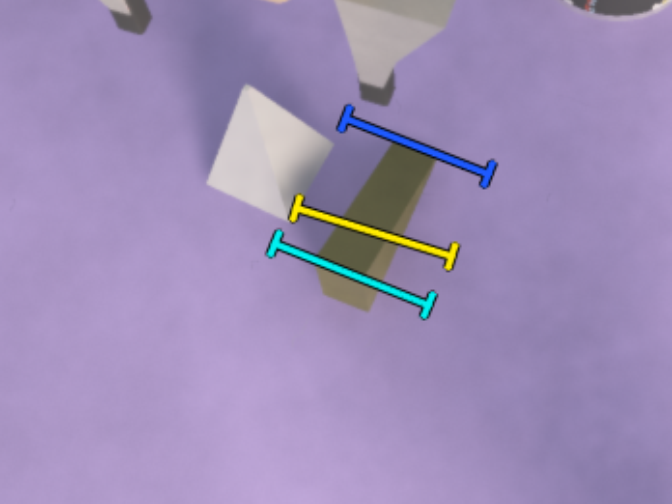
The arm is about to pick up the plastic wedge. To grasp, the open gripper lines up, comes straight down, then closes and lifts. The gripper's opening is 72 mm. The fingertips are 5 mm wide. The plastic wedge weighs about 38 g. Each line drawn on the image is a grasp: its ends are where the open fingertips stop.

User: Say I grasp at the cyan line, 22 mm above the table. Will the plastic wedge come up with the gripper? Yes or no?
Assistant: Yes
